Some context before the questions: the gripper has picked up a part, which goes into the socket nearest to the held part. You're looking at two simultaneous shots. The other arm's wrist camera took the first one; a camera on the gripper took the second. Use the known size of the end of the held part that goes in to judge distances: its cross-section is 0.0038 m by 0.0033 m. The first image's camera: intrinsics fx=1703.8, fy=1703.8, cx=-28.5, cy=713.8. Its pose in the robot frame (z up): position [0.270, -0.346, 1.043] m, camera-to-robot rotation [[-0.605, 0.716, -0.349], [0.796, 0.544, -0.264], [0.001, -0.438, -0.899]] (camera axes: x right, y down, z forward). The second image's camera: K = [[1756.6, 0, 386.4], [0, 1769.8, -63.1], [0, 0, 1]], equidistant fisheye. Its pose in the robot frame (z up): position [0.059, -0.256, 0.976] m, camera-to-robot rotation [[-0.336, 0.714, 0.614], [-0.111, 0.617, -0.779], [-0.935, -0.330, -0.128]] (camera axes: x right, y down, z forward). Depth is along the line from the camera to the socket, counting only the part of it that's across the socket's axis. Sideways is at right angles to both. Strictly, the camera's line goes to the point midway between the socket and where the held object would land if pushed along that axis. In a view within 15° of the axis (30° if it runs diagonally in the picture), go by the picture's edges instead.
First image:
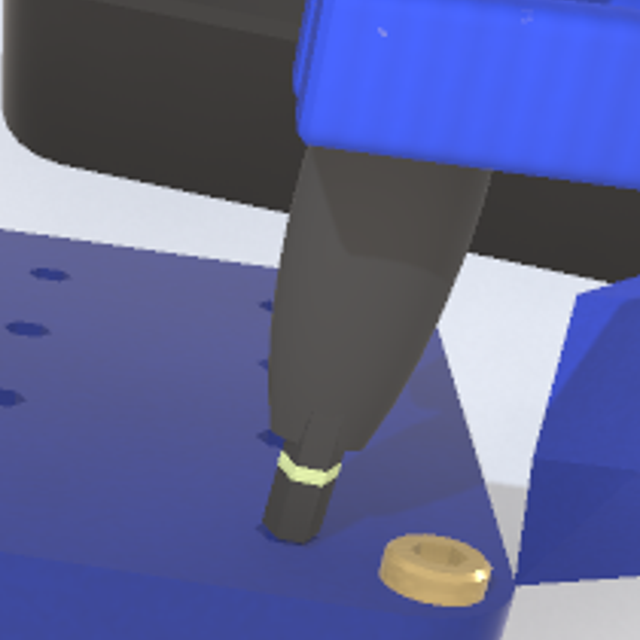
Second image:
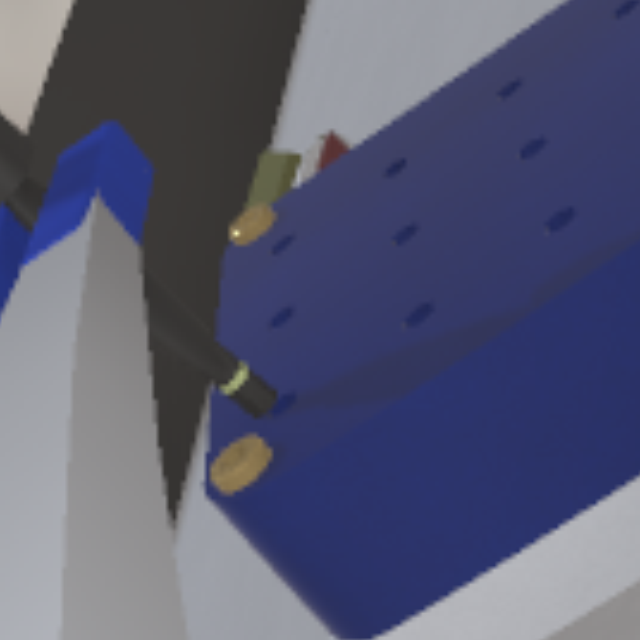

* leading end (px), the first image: (290,527)
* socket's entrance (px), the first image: (286,532)
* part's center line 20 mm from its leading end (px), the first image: (376,238)
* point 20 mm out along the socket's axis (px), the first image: (350,228)
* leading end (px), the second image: (266,405)
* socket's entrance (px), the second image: (281,404)
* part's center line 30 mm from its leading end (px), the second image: (55,225)
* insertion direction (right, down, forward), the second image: [0.58, 0.79, 0.22]
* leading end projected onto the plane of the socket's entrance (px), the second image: (271,411)
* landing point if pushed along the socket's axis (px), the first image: (287,540)

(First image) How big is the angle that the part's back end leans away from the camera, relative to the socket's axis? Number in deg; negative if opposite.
-9

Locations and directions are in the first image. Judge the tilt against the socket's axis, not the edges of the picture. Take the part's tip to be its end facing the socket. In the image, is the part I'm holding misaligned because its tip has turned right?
No

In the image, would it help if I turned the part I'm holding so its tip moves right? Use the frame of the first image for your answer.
Yes

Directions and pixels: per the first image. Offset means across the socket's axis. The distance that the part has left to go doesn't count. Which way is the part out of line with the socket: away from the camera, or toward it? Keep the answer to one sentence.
It is out of line toward the camera.
